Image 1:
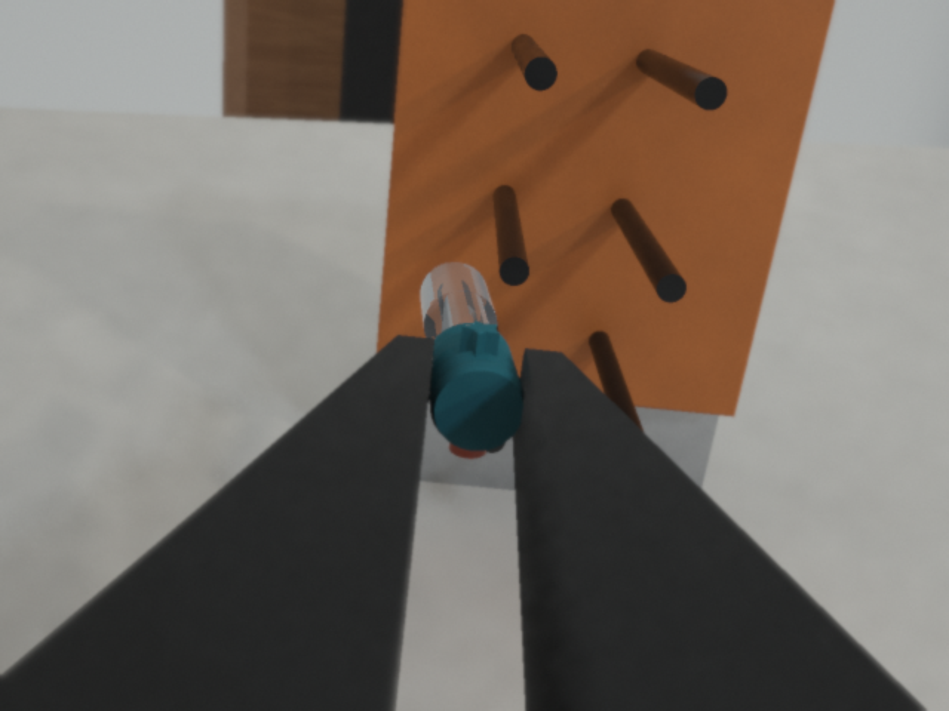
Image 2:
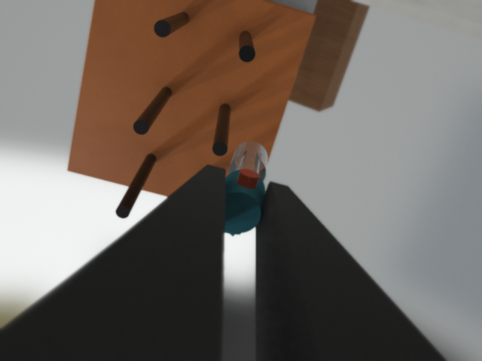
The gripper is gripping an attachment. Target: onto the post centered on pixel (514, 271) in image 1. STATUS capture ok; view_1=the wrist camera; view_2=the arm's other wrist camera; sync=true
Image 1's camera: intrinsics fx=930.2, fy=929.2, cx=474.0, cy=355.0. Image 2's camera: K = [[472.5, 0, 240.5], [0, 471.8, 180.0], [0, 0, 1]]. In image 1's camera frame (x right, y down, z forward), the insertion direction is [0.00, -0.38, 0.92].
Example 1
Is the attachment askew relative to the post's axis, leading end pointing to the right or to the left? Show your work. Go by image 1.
Leading end at (453, 294)
30 mm back along its center line: (468, 362)
If it were straight, that would be at (449, 361)
The difference has a component of 19.2 px to the right
At about 7.05 px/mm, that's 19.2 / 7.05 = 2.7 mm
Its back end leans asin(2.7 / 30) = 5° that way, so its leading end points to the left
Answer: Left
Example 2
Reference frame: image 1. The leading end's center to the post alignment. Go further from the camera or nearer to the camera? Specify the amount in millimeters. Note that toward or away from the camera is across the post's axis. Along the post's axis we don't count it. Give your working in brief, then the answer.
Image 1: leading end at (453, 294), post at (514, 271)
Image 2: leading end at (250, 157), post at (219, 148)
Let g be the gap along the axis, d the offset away from image 1's camera, and s the offset to the right in image 1
s ≈ -10.7 mm
In image 1 it looks 2.4 mm out along the axis: 0.3 g + 0.95 d + 0.1 s = 2.4
In image 2 it looks 1.5 mm out along the axis: 0.31 g - 0.95 d = 1.5
Solving: g = 8.1 mm, d = 1.1 mm
Answer: 1.1 mm nearer
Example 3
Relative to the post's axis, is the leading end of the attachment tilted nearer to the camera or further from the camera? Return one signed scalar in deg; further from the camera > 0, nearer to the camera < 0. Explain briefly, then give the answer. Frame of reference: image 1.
If it were straight, the attachment would be seen about 19° from end-on
It's seen about 19° from end-on
Its back end leans 19 - 19 = 0°
Answer: 0
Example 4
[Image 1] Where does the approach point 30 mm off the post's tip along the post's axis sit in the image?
(522, 331)
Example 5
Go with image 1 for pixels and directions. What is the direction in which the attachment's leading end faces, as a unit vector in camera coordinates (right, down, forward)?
[-0.09, -0.39, 0.92]
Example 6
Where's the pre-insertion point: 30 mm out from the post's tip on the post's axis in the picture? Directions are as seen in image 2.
(215, 180)
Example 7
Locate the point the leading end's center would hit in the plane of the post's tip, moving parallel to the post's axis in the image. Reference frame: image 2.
(250, 149)
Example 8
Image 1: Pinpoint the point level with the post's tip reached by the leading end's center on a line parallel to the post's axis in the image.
(454, 279)
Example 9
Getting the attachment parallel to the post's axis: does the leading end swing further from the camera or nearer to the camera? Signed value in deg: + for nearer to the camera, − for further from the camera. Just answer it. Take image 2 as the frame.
+1
